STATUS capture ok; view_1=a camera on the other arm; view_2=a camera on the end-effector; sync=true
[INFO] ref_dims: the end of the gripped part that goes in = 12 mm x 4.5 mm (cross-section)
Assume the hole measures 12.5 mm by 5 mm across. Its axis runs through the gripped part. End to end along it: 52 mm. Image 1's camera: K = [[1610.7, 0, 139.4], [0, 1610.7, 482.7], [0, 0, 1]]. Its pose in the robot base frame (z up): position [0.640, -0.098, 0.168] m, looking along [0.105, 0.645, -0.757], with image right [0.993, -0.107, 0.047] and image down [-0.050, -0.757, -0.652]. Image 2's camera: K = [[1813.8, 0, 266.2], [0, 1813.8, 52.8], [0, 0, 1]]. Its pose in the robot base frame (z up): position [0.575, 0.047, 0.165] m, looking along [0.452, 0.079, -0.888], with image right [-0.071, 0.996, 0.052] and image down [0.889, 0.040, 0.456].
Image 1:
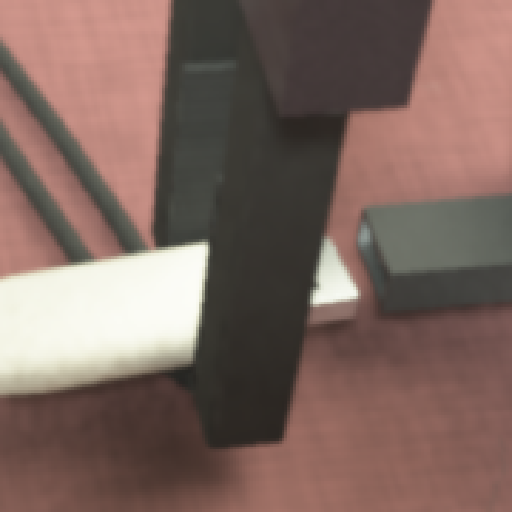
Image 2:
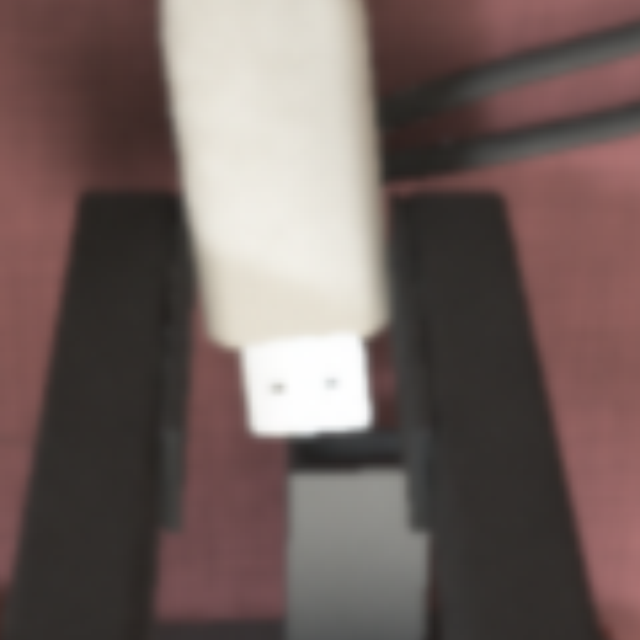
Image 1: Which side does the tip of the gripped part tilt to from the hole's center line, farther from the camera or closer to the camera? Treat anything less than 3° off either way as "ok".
Farther
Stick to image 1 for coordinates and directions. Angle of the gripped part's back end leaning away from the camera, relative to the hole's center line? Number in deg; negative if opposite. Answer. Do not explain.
-4
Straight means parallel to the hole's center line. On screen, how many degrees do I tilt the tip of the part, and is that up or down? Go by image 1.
5°, down
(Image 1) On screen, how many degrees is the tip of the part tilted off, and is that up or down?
5°, up
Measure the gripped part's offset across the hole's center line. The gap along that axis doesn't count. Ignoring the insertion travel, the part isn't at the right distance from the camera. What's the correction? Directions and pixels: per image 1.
Move it farther from the camera.
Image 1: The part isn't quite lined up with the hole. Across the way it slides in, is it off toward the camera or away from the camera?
toward
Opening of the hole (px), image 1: [372, 258]
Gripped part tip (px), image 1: [342, 276]
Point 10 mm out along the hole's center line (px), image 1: [305, 264]
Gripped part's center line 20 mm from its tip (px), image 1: [207, 300]
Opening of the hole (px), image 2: [357, 450]
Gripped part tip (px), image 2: [310, 416]
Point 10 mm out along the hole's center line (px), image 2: [359, 374]
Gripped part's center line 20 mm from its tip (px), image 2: [290, 255]
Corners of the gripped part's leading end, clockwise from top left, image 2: [253, 408], [366, 398], [368, 425], [252, 435]
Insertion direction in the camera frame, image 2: [0.00, 0.89, 0.46]
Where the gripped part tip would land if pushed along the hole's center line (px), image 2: [309, 463]
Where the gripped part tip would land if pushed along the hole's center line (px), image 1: [384, 273]
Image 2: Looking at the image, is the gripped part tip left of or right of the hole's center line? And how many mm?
5.0 mm left
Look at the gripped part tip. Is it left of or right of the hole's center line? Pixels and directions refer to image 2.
Left
